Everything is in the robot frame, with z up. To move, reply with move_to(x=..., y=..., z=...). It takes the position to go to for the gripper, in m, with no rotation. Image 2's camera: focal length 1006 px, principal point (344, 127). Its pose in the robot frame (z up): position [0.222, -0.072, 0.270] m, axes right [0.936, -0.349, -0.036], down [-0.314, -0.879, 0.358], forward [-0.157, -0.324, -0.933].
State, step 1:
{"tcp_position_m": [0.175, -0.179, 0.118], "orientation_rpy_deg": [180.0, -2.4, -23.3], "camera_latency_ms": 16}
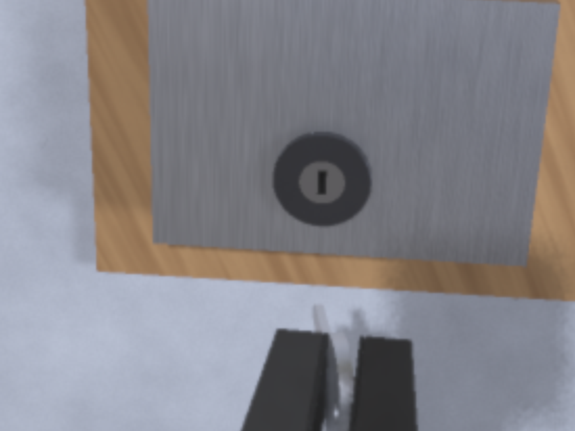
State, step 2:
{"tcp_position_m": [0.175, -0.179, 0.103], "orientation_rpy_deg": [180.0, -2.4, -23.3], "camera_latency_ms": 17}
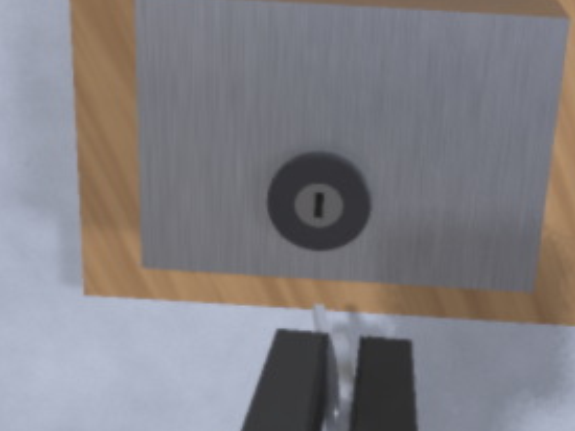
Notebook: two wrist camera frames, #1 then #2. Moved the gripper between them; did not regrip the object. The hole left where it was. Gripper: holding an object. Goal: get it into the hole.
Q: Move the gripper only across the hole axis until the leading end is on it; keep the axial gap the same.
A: move_to(x=0.172, y=-0.178, z=0.103)
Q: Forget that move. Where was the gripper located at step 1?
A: [0.175, -0.179, 0.118]
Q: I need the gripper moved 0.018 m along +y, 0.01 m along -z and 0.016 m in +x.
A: move_to(x=0.191, y=-0.161, z=0.093)
